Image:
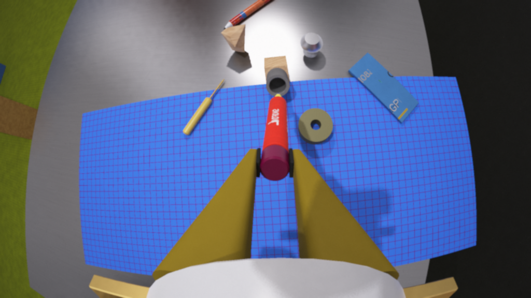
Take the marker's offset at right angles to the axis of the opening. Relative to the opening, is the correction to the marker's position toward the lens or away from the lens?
Away from the lens
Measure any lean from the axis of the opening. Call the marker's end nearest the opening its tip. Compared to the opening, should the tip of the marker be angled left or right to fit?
Left.
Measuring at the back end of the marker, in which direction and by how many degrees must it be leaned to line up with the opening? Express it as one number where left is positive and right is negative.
-2°
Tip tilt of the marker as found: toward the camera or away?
As found, the tip is tilted 4° away from the camera.
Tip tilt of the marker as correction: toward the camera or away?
As correction, the tip should be tilted 4° toward the camera.
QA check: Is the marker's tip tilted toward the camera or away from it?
The tip is tilted 4° away from the camera.
